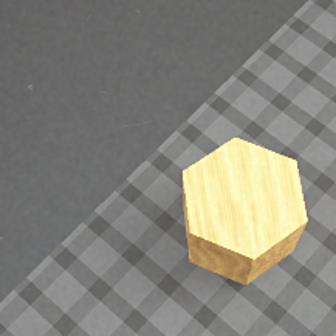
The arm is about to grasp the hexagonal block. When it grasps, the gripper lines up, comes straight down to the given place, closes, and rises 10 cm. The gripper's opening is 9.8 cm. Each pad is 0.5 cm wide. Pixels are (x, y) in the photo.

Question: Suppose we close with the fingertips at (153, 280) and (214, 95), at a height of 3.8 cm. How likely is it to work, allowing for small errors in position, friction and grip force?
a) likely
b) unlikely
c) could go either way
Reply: b
